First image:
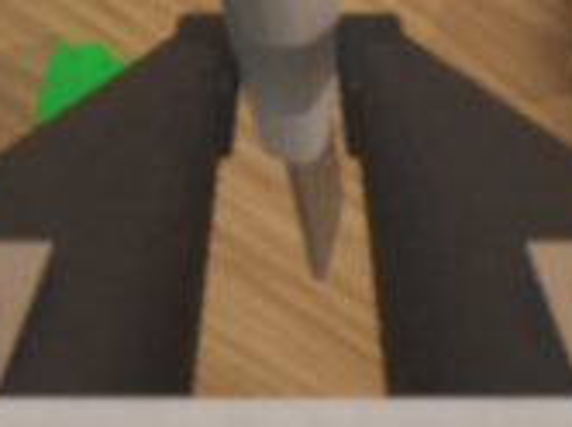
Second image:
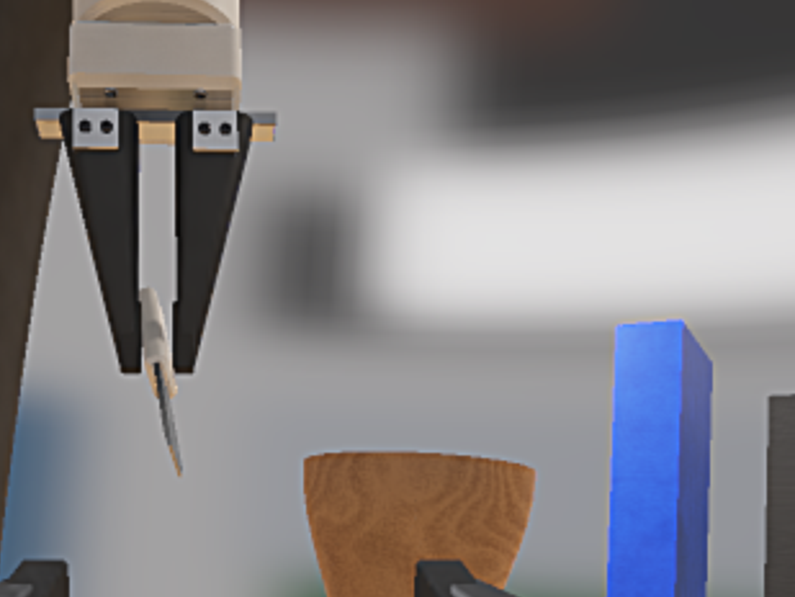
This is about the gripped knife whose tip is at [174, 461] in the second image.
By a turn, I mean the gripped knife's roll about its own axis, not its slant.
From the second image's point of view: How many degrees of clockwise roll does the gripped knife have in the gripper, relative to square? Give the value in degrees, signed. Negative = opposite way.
-15
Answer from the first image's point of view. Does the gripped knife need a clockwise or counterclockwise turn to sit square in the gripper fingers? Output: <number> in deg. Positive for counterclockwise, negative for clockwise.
15
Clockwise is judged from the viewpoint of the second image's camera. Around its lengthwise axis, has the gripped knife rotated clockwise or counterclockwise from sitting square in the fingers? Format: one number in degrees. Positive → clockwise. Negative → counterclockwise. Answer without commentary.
-15
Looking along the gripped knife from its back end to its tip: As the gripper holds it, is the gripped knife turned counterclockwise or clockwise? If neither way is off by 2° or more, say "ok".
Clockwise
